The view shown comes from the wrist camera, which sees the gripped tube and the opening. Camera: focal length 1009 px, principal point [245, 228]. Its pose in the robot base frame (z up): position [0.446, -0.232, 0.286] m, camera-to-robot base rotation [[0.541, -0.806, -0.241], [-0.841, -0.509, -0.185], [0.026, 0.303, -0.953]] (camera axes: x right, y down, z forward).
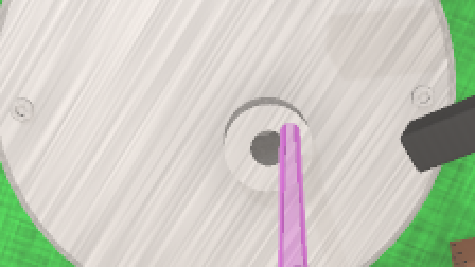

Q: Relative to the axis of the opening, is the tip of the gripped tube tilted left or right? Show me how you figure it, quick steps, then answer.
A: Tip at [289, 132]
50 mm back along its center line: [292, 226]
If it were straight, that would be at [312, 203]
The difference has a component of 19.9 px left
At about 6.65 px/mm, that's 19.9 / 6.65 = 3.0 mm
Its tail end leans asin(3.0 / 50) = 3° that way, so its tip points right
=> Right
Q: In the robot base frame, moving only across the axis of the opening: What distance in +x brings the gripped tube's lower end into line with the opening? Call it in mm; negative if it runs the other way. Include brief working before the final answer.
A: Move right ≈ -3.6 mm, along [0.54, -0.84, 0.00]
Move down in the image ≈ 5.7 mm, along [-0.84, -0.54, 0.00]
x: -3.6 × 0.54 + 5.7 × -0.84 = -6.7 mm
=> -6.7
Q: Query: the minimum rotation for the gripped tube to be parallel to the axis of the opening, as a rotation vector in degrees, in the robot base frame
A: [1, 5, 0]
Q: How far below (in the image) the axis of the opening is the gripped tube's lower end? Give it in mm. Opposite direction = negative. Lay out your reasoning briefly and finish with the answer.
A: Tip at [289, 132], opening at [268, 148]
Gap along the axis ≈ 11.2 mm
Pushed straight in, it lands at [286, 121]
Its miss has a component of 26.9 px up in the image
Scale that way ≈ 4.71 px/mm
Offset = 26.9 / 4.71 = 5.7 mm
=> -5.7
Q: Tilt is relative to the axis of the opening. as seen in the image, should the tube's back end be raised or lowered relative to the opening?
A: it should be raised.
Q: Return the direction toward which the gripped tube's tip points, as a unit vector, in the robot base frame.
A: [0.09, -0.01, -1.00]
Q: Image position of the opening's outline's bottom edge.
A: [268, 166]
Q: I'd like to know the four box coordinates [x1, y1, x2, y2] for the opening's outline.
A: [250, 130, 286, 166]
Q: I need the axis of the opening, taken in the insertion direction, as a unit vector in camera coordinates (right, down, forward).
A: [-0.03, -0.30, 0.95]
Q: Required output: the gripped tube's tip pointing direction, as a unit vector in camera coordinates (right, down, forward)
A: [0.03, -0.37, 0.93]
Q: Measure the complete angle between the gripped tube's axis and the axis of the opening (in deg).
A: 5°
